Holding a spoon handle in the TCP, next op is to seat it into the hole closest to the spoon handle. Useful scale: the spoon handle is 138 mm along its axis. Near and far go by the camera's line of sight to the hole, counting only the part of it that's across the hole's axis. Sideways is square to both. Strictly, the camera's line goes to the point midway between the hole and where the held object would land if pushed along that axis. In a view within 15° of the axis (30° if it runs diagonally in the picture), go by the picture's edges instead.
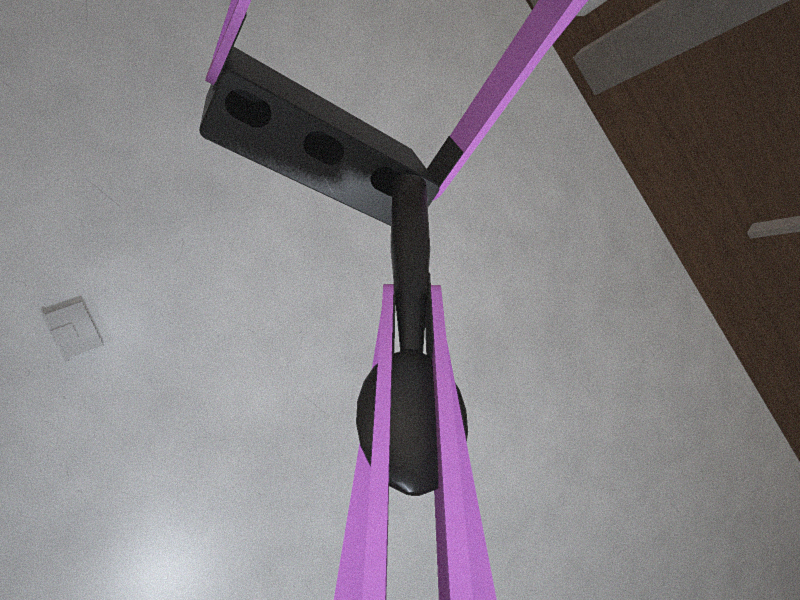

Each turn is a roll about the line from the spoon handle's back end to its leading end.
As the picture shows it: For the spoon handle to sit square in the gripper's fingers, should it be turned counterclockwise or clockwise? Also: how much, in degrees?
7° counterclockwise
